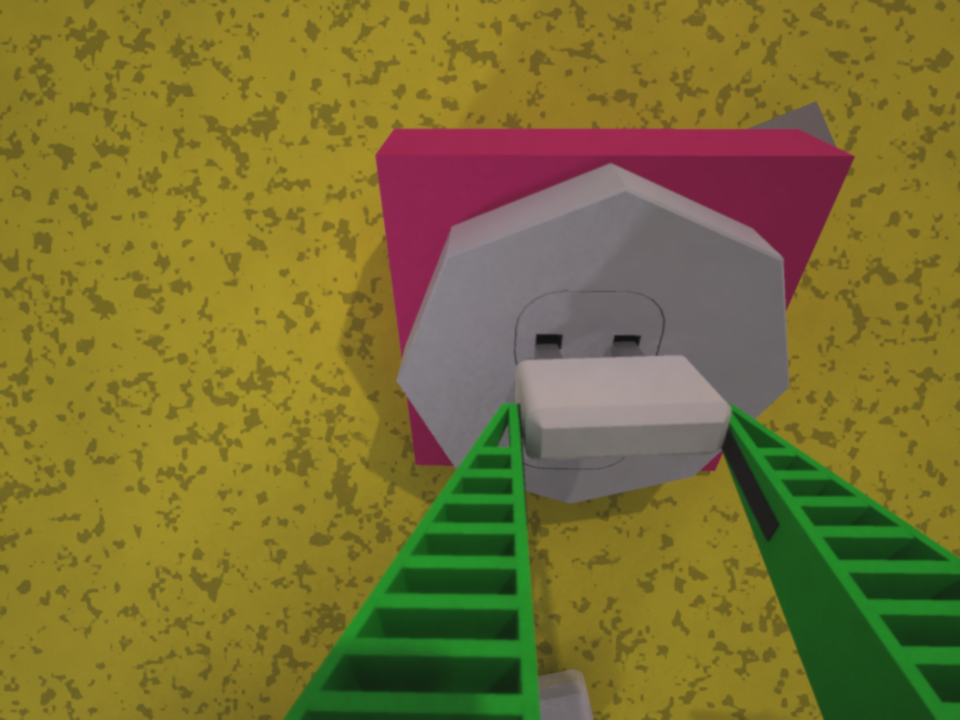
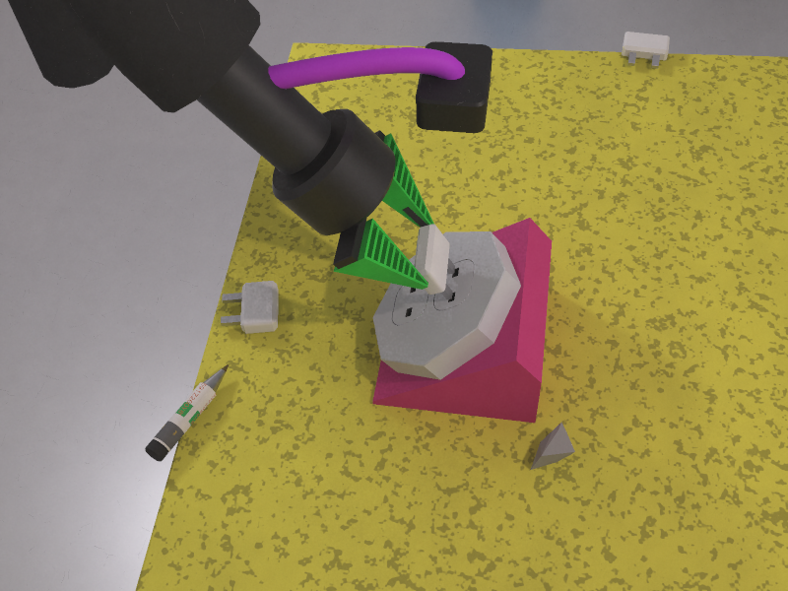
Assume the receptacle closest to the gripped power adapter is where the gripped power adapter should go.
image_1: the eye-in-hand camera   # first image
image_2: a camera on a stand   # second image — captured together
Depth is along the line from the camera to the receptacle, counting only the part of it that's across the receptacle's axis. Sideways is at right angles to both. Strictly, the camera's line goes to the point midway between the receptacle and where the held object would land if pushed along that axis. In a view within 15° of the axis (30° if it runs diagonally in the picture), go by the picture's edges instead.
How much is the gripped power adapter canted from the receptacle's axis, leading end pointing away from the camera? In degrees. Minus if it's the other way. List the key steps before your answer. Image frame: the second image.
If it were straight, the gripped power adapter would be seen about 54° from end-on
It's seen about 44° from end-on
Its tail end leans 54 - 44 = 10° nearer to the camera, so its leading end points further from the camera
So: 10

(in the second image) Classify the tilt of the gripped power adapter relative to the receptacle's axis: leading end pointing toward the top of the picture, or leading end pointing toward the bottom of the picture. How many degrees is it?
down, 6 degrees

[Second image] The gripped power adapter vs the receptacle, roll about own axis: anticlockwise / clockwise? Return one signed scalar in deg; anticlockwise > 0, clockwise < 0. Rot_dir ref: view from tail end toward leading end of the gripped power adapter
1

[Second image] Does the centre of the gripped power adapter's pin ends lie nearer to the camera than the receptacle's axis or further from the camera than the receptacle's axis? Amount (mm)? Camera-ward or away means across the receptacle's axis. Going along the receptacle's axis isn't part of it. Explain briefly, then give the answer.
The second image: leading end at [451, 283], receptacle at [453, 284]
The first image: leading end at [583, 348], receptacle at [587, 342]
Let g be the gap along the axis, d the offset away from the second image's camera, and s the offset downward in the second image
s ≈ 0.2 mm
In the second image it looks 2.0 mm out along the axis: 0.81 g + 0.59 d = 2.0
In the first image it looks -1.4 mm across the axis (right is positive): -0.92 d + 0.39 s = -1.4
Solving: g = 1.3 mm, d = 1.6 mm
So: further, 1.6 mm
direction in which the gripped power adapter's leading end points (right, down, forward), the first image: [-0.03, -0.45, 0.89]
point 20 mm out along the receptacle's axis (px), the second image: [436, 268]
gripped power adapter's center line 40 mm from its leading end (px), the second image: [425, 250]
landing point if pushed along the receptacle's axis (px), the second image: [452, 284]
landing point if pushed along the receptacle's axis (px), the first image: [583, 345]

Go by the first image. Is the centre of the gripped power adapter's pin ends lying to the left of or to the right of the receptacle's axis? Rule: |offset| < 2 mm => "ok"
ok
